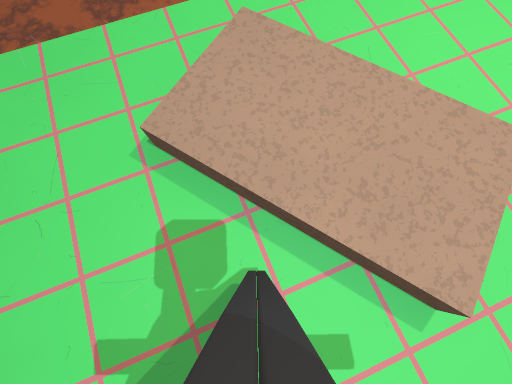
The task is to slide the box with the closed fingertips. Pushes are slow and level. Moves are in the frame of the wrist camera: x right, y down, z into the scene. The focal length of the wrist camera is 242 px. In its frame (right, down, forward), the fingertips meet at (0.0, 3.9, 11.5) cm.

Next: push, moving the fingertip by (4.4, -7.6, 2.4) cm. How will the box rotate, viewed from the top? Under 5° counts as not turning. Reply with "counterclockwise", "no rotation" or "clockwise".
no rotation

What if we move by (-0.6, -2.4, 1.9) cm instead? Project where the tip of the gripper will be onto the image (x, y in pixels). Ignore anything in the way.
(246, 219)

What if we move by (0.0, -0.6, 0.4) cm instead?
(256, 259)
